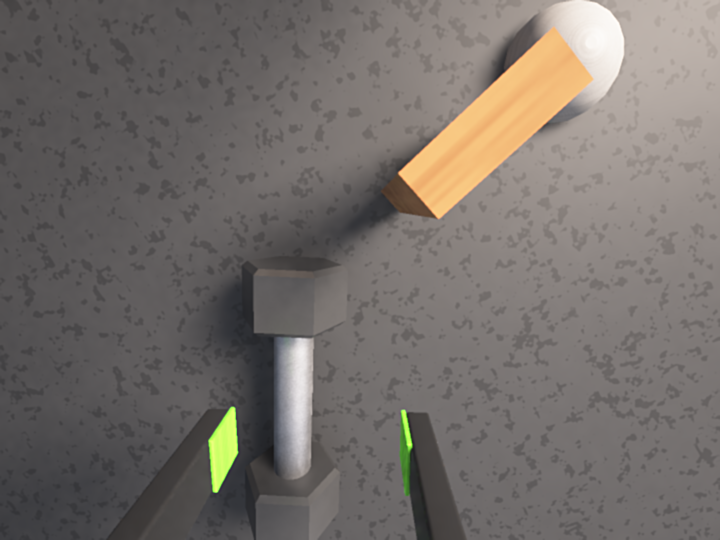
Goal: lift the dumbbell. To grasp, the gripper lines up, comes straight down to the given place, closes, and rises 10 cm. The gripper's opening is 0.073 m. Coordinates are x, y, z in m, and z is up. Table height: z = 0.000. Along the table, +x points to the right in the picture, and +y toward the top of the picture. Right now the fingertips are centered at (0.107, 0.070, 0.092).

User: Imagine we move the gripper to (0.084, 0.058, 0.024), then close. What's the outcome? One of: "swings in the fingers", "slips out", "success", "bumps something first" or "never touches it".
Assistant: success

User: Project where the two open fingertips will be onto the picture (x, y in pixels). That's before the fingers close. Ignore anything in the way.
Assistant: (240, 380) and (352, 381)

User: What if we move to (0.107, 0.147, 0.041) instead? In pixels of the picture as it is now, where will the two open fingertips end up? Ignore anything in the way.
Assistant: (261, 246) and (393, 247)

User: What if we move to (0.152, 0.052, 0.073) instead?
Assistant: (340, 438) and (484, 441)

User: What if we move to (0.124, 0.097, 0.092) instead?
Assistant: (270, 373) and (440, 376)

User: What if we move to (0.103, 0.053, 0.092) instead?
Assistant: (229, 464) and (390, 467)

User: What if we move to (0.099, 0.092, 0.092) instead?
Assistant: (213, 384) and (381, 387)

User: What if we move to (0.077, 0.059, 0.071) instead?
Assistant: (194, 423) and (336, 425)

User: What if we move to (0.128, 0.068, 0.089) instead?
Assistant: (283, 430) and (444, 433)
